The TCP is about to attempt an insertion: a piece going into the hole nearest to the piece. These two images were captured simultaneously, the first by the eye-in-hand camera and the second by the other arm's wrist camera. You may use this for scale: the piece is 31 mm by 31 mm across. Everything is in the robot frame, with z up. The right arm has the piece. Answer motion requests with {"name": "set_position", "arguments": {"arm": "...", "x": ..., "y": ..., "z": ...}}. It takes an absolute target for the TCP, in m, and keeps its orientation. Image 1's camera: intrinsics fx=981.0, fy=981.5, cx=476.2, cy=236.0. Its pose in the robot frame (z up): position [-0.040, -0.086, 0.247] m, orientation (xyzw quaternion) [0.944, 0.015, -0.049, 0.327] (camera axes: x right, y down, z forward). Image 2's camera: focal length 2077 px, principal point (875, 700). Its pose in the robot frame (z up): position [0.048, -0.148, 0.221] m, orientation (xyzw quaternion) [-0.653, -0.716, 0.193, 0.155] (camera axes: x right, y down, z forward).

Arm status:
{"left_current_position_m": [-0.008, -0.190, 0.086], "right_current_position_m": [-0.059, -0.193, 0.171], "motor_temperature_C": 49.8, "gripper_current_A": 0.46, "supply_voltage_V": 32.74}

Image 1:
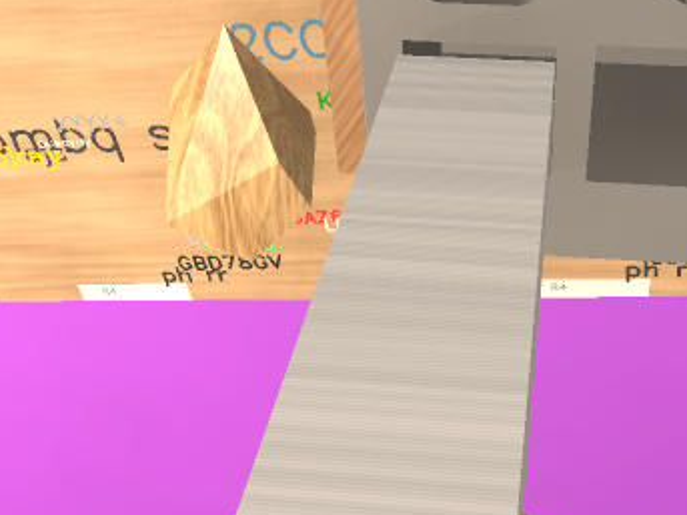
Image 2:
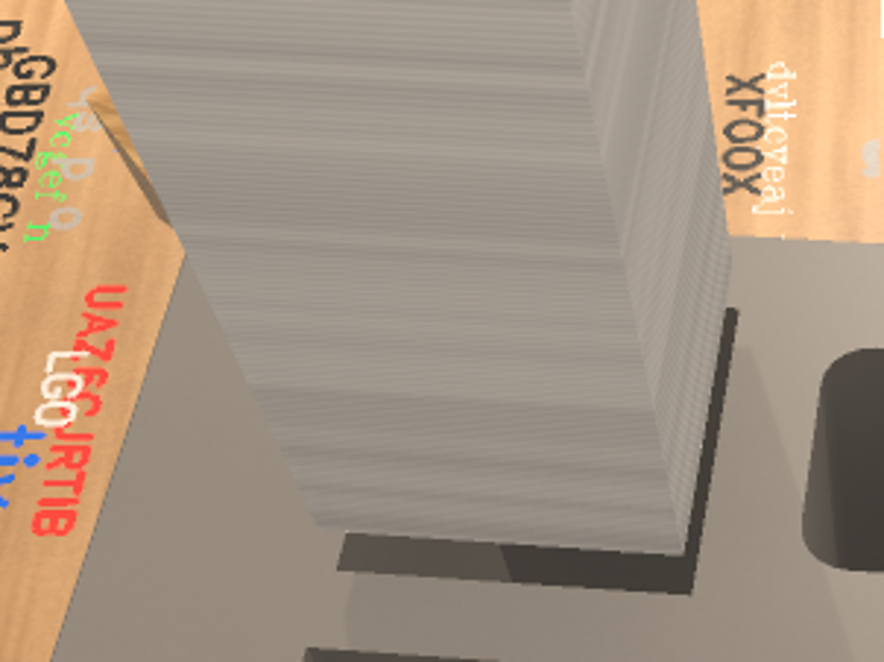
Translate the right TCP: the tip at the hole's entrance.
{"name": "set_position", "arguments": {"arm": "right", "x": -0.059, "y": -0.193, "z": 0.165}}
